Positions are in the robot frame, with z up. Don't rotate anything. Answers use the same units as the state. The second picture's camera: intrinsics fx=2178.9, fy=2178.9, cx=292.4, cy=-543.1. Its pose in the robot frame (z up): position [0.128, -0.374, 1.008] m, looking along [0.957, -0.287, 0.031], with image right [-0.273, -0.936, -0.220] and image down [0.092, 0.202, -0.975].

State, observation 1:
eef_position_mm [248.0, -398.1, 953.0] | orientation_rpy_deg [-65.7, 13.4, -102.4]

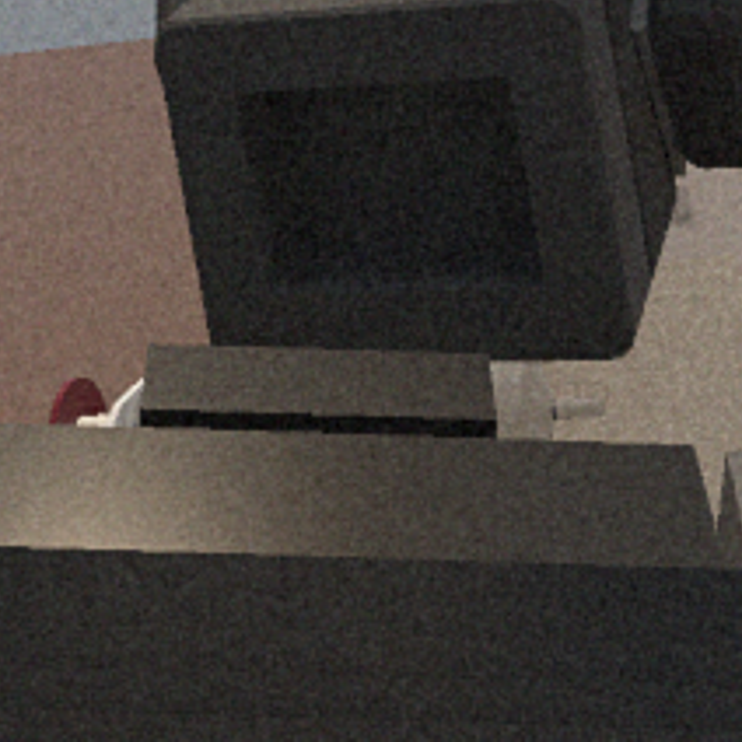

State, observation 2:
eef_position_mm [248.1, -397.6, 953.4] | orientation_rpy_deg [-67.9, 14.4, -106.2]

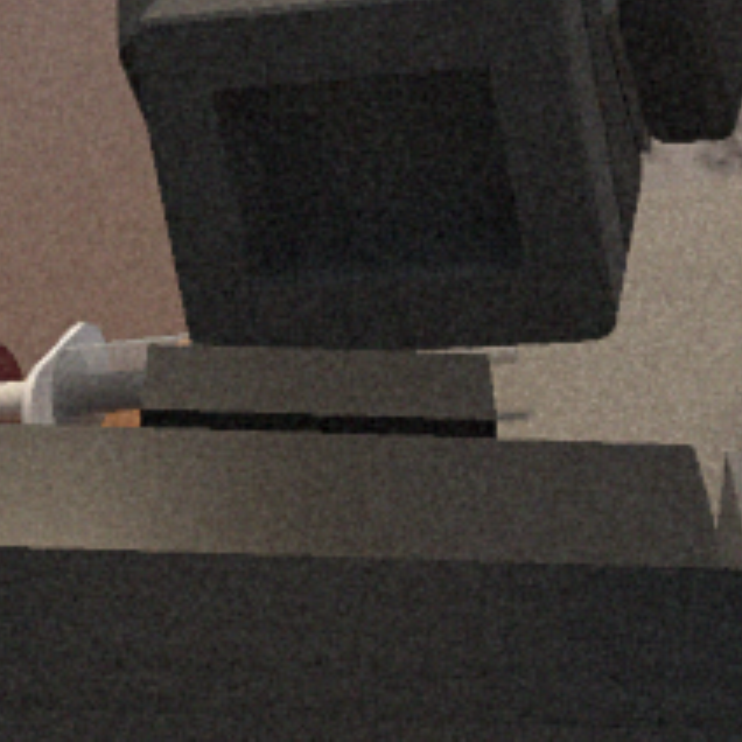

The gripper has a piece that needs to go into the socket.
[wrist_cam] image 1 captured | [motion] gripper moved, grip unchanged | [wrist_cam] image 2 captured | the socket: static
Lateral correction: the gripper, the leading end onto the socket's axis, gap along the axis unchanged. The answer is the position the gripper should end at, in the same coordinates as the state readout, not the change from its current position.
[247.4, -397.6, 958.3]
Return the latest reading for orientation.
[-67.9, 14.4, -106.2]
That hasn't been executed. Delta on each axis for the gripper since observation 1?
[0.1, 0.5, 0.4]
